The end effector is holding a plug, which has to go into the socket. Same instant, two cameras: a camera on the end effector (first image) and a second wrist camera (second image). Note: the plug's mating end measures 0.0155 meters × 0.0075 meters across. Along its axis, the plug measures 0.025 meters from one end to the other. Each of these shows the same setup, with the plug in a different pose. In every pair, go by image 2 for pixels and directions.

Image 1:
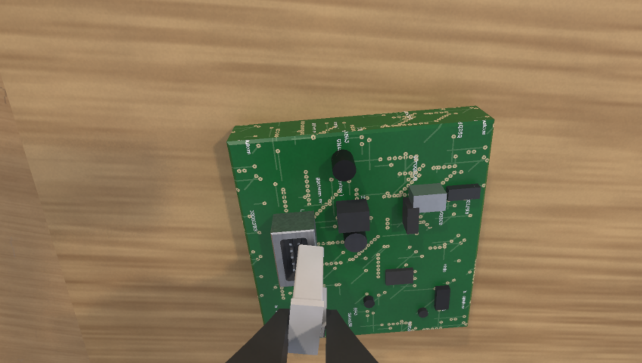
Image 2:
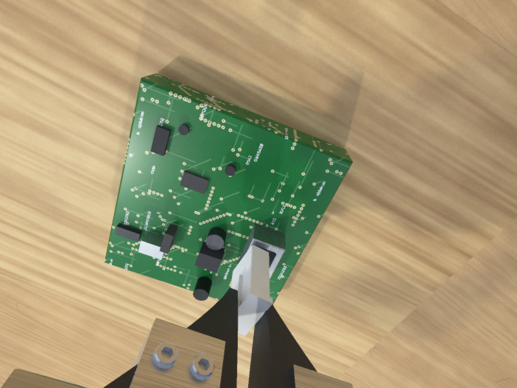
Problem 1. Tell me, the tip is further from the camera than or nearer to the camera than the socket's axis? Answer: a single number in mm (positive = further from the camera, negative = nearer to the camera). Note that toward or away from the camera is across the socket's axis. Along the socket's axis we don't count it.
-2.2

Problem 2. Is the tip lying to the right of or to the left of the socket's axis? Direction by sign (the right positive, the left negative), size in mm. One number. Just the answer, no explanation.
-3.5

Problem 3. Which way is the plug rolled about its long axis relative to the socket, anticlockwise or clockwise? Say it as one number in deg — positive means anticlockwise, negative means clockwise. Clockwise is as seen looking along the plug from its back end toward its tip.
-10

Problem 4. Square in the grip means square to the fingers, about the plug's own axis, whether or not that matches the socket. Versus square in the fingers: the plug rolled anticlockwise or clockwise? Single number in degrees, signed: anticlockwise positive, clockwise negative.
-5

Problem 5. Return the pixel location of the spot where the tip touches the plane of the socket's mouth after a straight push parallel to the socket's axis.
[250, 259]

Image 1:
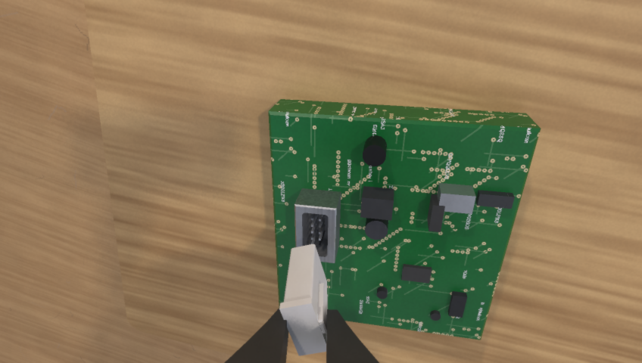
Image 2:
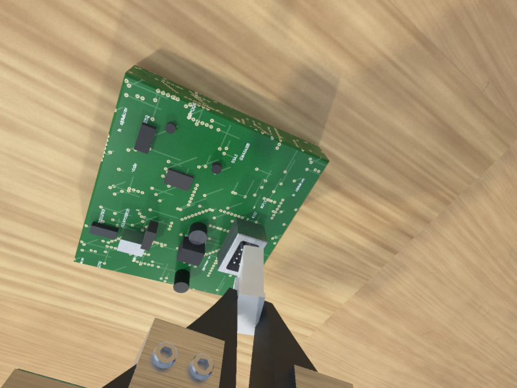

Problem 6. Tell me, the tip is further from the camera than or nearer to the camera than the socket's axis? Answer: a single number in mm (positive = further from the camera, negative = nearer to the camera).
-4.6

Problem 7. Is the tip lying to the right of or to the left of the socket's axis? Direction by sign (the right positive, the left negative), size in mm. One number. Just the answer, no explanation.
2.9

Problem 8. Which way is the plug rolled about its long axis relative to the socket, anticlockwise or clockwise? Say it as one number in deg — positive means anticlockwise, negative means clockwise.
15

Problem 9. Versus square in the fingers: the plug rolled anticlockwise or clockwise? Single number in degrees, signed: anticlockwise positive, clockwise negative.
15

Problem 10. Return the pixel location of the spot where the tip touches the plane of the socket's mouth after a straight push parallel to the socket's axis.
[248, 247]
